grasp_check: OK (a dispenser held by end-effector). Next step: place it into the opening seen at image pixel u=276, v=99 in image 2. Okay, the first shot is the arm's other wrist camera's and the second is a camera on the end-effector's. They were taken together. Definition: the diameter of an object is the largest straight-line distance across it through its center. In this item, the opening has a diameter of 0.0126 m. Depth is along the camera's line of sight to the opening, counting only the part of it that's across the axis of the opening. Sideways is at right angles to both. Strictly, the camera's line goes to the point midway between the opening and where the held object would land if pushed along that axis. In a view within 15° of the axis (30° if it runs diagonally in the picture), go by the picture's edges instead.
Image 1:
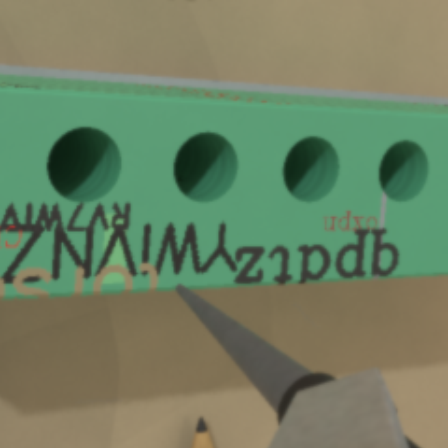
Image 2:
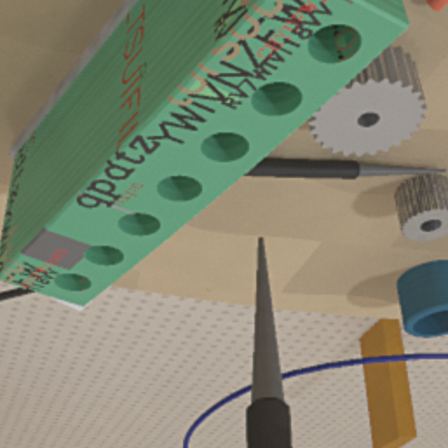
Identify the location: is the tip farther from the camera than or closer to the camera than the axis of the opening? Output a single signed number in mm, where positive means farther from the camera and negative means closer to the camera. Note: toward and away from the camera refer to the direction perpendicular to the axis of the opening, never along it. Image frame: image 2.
-9

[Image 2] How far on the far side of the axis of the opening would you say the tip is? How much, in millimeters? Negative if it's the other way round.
-9
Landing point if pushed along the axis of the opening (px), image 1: [62, 228]
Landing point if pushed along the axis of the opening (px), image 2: [248, 76]
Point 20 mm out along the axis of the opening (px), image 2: [283, 165]
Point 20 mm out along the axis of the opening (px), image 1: [133, 181]

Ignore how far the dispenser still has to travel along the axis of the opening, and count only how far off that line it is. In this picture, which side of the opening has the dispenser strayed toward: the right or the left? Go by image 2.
It has strayed toward the left.
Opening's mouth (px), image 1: [84, 164]
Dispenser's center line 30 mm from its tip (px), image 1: [277, 376]
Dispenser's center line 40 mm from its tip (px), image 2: [268, 419]

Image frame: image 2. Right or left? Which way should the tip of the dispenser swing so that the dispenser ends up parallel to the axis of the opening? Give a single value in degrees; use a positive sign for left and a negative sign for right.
0.7

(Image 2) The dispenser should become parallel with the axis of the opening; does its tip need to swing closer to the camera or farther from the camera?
Closer
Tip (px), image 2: [260, 238]
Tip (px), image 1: [179, 288]

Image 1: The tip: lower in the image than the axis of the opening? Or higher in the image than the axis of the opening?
Lower

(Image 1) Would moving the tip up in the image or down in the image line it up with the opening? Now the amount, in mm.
Up, 11 mm
